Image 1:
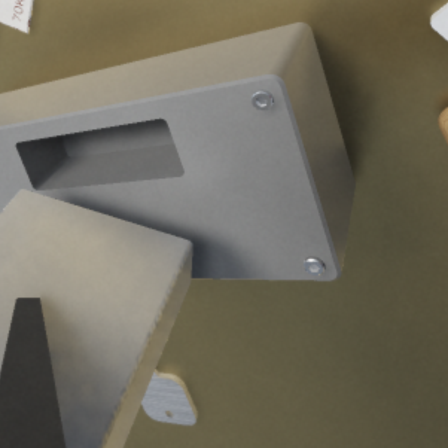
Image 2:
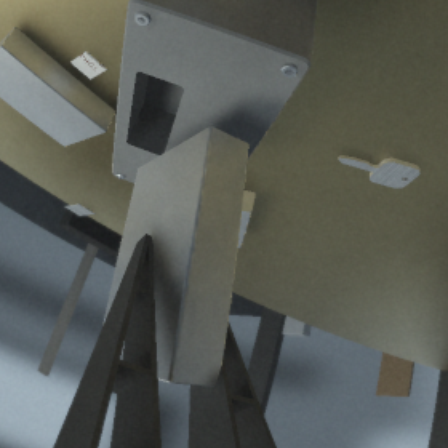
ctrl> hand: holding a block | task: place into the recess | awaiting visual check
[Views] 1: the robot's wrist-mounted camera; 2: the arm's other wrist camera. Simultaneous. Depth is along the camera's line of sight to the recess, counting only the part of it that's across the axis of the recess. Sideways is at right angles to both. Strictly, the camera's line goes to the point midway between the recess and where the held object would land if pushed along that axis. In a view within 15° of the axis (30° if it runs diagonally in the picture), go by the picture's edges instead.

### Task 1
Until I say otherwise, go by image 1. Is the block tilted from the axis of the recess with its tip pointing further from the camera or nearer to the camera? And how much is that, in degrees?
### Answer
Nearer, 6°
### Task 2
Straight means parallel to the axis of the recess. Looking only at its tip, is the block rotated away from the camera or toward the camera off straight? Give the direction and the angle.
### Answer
Toward the camera, 6°
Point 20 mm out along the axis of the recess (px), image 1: (59, 193)
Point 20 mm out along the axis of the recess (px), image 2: (133, 162)
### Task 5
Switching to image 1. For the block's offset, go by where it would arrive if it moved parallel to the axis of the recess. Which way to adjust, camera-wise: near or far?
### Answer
Near.
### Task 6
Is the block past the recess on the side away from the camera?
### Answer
Yes
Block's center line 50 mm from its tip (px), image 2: (163, 291)
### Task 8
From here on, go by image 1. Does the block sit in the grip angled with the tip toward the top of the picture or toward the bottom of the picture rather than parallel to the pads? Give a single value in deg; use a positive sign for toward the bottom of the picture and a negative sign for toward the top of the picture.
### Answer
-10
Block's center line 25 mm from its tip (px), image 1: (59, 301)
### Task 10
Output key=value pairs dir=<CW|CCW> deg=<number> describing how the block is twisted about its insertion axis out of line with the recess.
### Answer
dir=CW deg=23
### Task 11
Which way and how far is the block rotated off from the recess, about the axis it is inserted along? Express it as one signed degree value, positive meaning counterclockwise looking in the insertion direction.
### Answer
-23°
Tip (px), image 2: (187, 157)
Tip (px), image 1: (101, 233)
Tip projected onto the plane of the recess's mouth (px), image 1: (118, 211)
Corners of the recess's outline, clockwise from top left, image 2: (136, 70), (184, 87), (163, 156), (126, 143)
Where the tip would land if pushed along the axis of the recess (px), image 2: (196, 133)
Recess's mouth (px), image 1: (93, 158)
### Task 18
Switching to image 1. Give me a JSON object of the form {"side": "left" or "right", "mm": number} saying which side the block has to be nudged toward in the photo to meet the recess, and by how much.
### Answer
{"side": "left", "mm": 15.4}
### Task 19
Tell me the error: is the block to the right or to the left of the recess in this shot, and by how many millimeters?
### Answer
To the right, 15.4 millimeters
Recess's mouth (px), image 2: (151, 119)
